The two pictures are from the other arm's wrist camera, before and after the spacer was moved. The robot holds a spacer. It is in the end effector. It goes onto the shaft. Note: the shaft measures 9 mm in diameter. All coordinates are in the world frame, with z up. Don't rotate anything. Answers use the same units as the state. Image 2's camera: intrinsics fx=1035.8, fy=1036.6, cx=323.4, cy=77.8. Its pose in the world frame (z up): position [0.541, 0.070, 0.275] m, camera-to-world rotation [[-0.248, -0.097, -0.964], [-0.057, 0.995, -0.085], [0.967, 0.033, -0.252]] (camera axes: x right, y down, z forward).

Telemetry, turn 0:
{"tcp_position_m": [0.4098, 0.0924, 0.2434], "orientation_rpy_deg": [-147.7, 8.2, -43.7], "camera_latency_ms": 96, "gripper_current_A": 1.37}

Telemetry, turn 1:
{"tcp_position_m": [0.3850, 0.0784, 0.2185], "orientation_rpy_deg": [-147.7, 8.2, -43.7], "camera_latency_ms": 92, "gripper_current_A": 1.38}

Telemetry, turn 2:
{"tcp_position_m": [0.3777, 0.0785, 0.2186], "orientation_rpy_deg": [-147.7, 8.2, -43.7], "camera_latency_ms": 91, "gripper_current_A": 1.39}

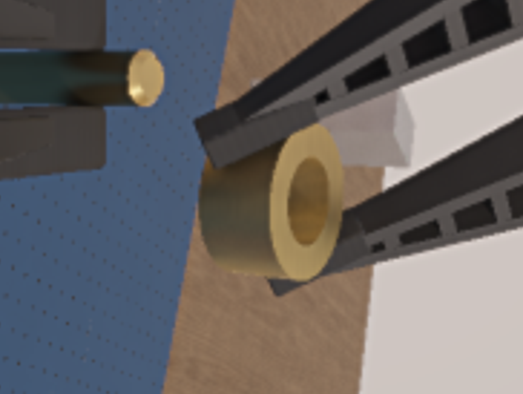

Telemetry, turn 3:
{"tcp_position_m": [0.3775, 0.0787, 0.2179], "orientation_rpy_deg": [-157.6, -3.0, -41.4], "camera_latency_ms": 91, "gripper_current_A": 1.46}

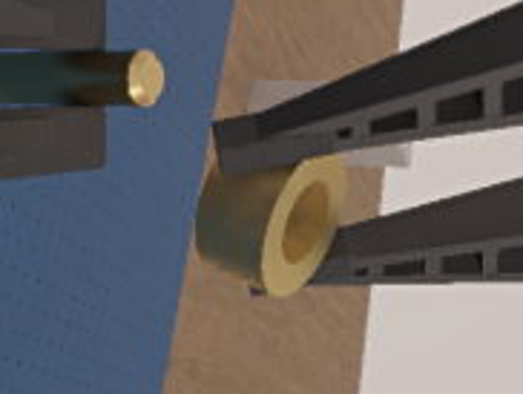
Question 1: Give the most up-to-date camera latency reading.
91 ms
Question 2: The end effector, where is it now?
[0.3775, 0.0787, 0.2179]
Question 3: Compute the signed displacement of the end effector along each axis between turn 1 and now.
[-0.0075, 0.0003, -0.0006]
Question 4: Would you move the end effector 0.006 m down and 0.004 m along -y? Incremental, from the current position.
[0.0000, -0.0040, -0.0060]
